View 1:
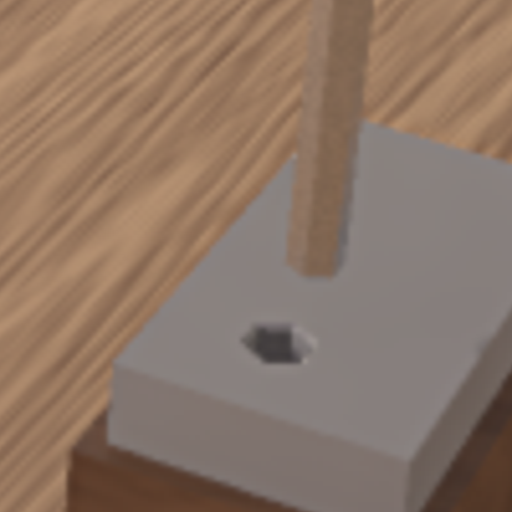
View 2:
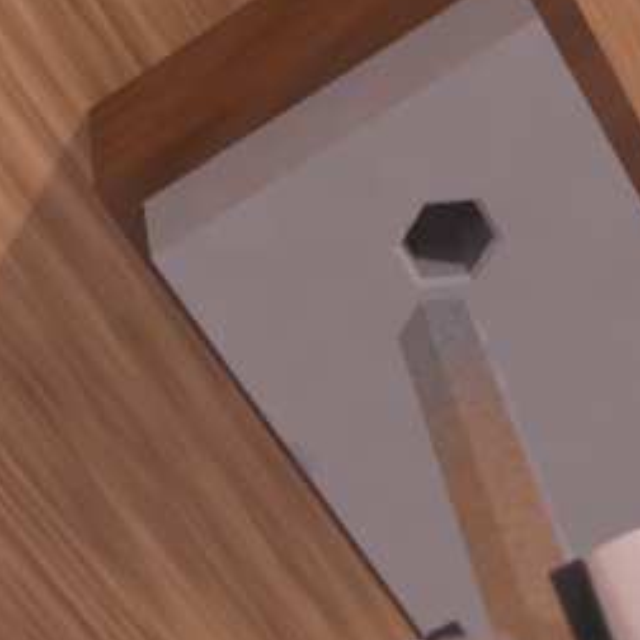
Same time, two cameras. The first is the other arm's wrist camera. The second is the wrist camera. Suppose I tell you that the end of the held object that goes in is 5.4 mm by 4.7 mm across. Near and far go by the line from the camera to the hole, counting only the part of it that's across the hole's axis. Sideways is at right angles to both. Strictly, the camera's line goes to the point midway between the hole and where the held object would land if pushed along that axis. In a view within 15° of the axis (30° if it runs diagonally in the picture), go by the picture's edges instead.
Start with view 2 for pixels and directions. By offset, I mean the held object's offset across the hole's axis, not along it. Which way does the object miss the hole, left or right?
left
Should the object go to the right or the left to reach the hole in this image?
The right
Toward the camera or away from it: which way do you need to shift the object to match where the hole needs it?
Toward
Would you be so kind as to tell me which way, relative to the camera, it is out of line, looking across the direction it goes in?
Away from the camera
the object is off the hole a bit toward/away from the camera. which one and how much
away, 0.7 mm
